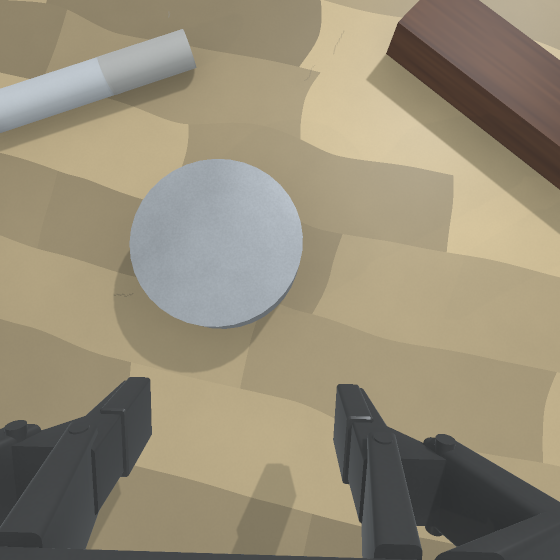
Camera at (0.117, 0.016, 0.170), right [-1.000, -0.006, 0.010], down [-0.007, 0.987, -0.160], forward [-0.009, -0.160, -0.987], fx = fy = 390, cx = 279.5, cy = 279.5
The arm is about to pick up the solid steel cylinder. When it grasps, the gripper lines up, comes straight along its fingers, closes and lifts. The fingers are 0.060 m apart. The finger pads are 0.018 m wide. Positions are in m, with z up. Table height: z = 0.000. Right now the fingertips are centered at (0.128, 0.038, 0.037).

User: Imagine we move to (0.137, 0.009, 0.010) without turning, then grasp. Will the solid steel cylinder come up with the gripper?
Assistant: No

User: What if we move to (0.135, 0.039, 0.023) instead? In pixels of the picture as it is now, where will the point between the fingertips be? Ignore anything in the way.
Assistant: (226, 406)

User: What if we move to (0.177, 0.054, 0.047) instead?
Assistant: (71, 469)

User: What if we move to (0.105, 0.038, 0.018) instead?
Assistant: (307, 401)

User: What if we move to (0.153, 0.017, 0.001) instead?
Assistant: (190, 344)
